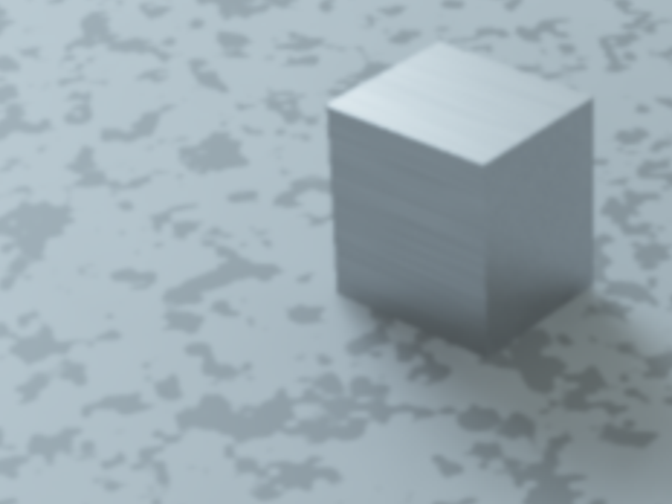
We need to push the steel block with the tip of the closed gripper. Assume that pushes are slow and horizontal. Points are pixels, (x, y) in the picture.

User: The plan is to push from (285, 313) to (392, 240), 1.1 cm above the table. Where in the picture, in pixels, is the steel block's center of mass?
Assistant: (462, 196)

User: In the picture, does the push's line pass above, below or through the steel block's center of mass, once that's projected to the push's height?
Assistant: Above it

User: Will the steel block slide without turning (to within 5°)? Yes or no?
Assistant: No
